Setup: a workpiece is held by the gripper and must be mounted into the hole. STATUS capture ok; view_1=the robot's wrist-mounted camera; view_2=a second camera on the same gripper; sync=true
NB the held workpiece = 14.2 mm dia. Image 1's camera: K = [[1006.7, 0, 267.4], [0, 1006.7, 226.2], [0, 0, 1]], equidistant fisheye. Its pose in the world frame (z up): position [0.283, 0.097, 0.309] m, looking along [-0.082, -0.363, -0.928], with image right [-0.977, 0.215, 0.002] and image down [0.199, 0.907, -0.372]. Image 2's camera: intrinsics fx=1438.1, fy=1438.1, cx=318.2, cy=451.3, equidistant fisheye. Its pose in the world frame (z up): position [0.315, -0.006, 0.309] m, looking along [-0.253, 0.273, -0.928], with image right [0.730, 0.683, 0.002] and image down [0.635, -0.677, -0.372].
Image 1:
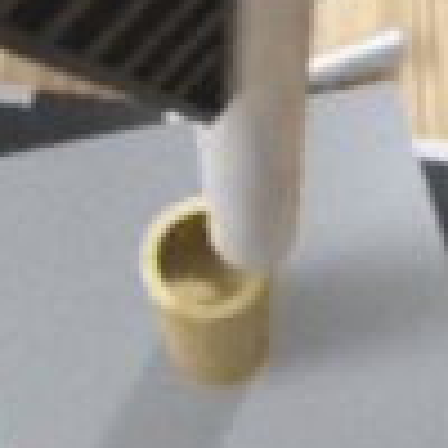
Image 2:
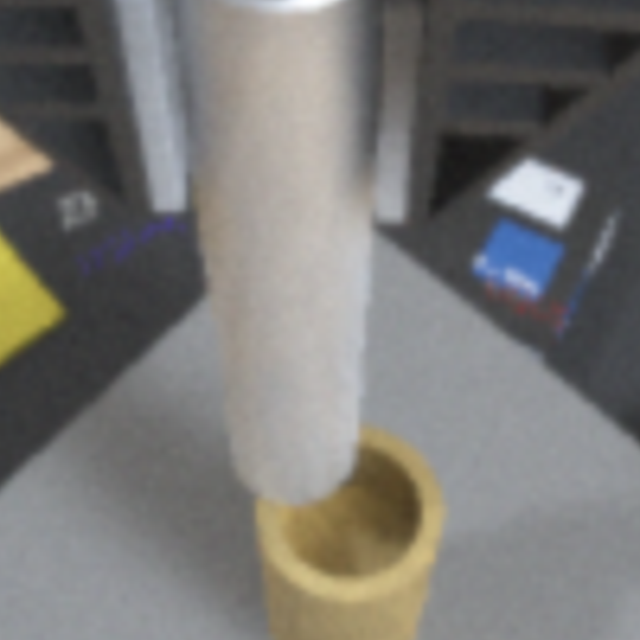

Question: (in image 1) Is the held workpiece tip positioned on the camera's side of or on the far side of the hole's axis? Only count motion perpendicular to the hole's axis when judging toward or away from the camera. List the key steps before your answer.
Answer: Image 1: tip at x=253, y=228, hole at x=205, y=256
Image 2: tip at x=293, y=445, hole at x=350, y=510
Let g be the gap along the axis, d the offset away from image 1's camera, and s the offset to the right in image 1
s ≈ 8.4 mm
In image 1 it looks 3.2 mm out along the axis: 0.35 g + 0.93 d - 0.07 s = 3.2
In image 2 it looks 6.9 mm out along the axis: 0.33 g - 0.66 d + 0.67 s = 6.9
Solving: g = 6.8 mm, d = 1.5 mm
=> far side

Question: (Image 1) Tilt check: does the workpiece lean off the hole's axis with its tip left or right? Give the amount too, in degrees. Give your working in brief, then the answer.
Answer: Tip at x=253, y=228
50 mm back along its center line: x=248, y=71
If it were straight, that would be at x=248, y=71
The difference has a component of 0.0 px right
At about 8.52 px/mm, that's 0.0 / 8.52 = 0.0 mm
Its rear end leans asin(0.0 / 50) = 0° that way
=> 0°
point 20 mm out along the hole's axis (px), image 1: x=197, y=210
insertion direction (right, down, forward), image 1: [0.00, 0.37, 0.93]
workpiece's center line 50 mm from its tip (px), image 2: x=285, y=218
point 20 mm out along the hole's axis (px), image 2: x=354, y=446
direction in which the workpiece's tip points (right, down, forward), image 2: [0.00, 0.37, 0.93]
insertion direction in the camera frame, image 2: [0.00, 0.37, 0.93]
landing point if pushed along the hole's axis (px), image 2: x=294, y=467
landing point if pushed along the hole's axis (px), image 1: x=253, y=243

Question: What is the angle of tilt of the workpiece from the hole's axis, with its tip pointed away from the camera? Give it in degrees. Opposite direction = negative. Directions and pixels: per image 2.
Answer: 0
